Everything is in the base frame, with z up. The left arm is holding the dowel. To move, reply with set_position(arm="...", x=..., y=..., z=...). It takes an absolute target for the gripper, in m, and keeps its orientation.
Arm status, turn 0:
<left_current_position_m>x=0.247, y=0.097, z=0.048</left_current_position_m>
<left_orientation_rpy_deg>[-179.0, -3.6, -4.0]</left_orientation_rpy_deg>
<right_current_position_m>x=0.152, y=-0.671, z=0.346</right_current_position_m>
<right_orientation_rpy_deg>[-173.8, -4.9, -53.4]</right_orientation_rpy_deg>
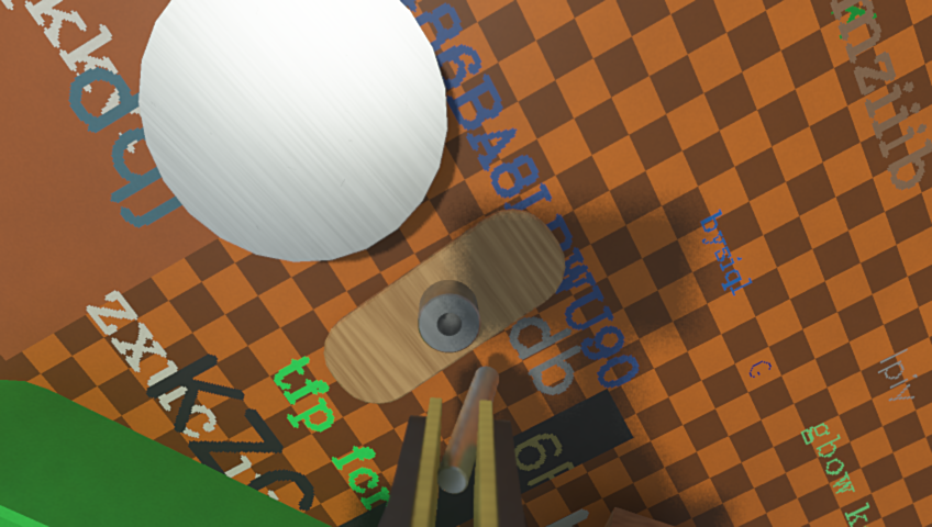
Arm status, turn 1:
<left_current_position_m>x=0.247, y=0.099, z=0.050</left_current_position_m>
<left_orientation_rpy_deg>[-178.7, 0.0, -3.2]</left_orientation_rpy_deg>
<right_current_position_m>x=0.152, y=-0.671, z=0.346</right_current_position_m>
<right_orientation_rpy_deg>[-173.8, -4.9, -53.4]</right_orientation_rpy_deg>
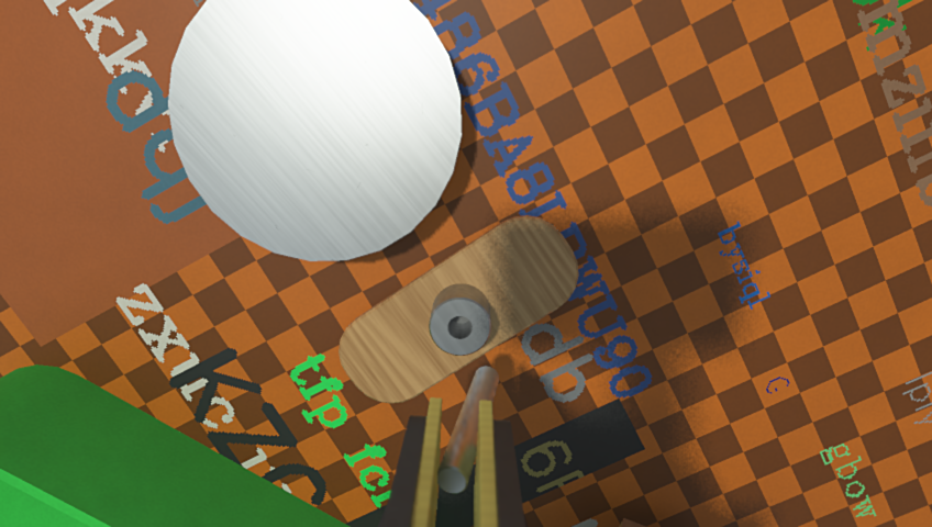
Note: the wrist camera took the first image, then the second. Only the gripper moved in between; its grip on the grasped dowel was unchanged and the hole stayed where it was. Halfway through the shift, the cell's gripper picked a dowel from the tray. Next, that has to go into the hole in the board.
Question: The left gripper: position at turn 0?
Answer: x=0.247, y=0.097, z=0.048
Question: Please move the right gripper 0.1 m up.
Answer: set_position(arm="right", x=0.152, y=-0.671, z=0.446)
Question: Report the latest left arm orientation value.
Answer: [-178.7, 0.0, -3.2]
